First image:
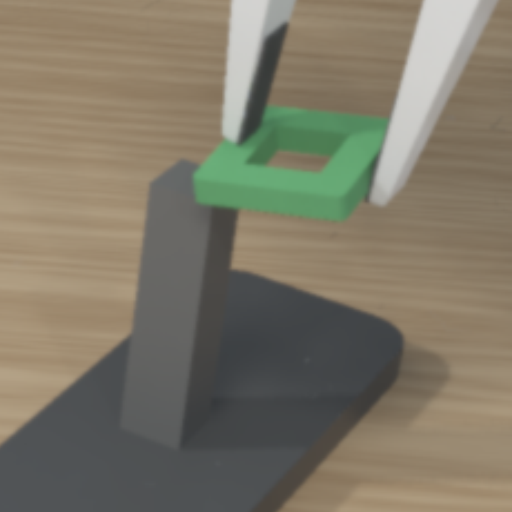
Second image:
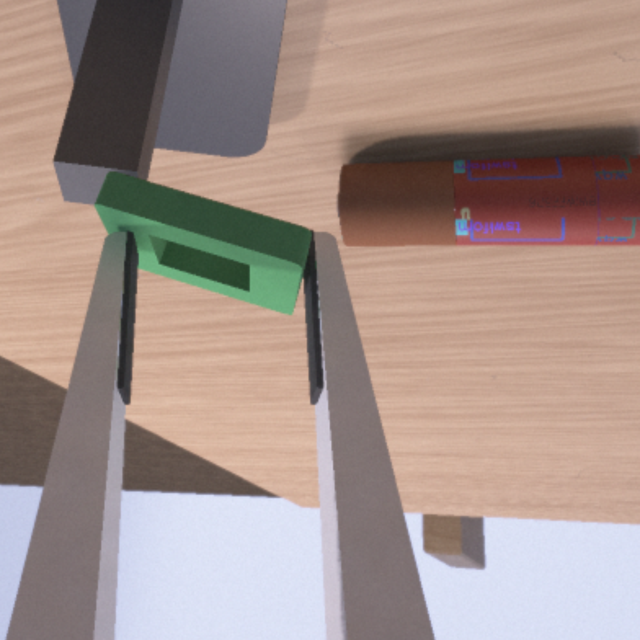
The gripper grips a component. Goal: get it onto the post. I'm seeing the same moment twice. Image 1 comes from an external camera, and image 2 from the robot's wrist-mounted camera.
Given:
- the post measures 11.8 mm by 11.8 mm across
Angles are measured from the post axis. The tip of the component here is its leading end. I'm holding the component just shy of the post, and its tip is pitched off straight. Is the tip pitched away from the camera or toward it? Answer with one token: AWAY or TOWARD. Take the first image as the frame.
AWAY
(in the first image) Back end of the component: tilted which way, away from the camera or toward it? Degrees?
Toward the camera, 3°
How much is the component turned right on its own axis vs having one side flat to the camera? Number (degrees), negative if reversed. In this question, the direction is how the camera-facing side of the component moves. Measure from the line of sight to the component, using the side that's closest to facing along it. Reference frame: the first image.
-25
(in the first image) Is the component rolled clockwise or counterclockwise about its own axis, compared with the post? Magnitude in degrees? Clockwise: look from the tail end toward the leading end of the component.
Counterclockwise, 2°
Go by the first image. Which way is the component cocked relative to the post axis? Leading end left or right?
Right
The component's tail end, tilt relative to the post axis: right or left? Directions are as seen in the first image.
Left
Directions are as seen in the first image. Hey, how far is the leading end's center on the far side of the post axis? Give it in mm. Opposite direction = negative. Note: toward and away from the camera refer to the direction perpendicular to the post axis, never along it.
-4.3
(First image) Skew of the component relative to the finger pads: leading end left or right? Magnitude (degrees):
Right, 18°
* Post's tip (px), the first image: [196, 180]
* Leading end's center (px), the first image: [300, 174]
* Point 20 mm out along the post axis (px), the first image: [211, 72]
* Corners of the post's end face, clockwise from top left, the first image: [149, 182], [181, 158], [243, 178], [212, 203]
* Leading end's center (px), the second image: [212, 232]
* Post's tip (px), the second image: [99, 187]
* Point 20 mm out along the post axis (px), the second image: [68, 319]
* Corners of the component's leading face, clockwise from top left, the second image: [106, 167], [313, 228], [300, 285], [134, 235]
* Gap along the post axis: 6.0 mm
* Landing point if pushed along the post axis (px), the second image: [217, 193]
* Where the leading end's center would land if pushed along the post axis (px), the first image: [295, 206]
